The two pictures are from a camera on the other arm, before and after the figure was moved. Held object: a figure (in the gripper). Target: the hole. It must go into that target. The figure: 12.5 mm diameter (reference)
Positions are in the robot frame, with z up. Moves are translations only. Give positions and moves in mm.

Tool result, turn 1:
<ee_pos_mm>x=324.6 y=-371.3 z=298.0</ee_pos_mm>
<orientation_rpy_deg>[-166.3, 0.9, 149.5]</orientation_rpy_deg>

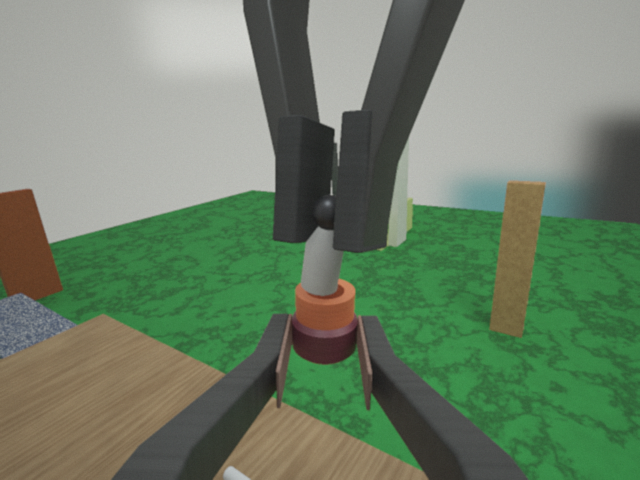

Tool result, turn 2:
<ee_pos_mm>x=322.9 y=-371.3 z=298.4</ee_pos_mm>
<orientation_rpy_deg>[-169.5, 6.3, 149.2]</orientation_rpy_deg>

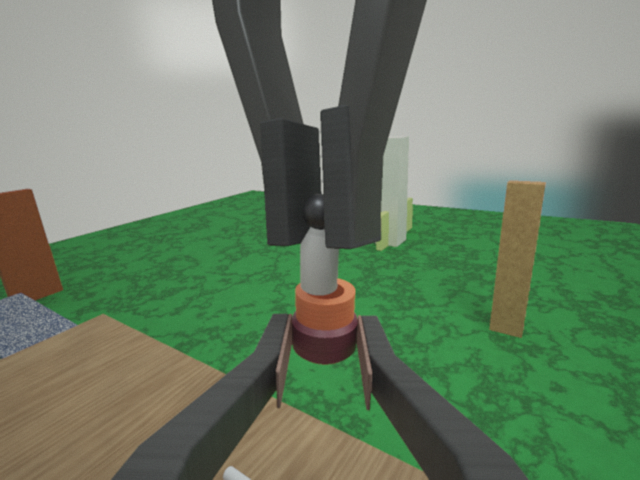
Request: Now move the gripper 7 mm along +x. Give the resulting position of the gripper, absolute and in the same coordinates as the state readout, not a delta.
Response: x=329.9 y=-371.3 z=298.4
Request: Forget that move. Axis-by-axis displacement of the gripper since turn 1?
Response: x=-1.7 y=0.0 z=0.4
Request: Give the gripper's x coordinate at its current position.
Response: 322.9 mm
